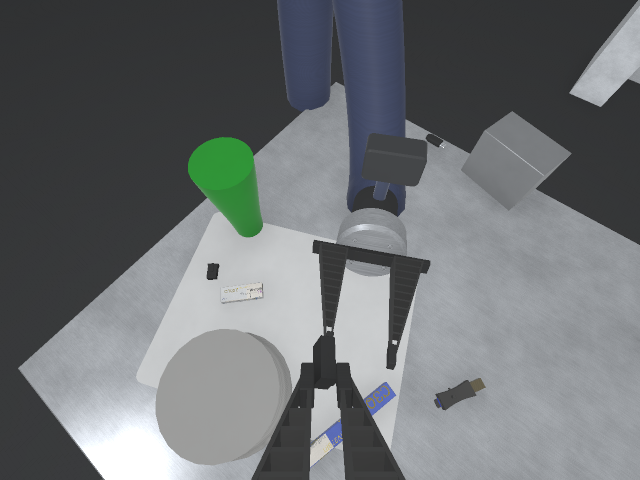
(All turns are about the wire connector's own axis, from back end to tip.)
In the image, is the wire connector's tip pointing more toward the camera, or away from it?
away
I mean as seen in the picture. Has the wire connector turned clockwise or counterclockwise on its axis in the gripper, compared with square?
clockwise
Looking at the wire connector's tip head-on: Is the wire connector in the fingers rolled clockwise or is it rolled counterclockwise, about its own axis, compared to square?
counterclockwise
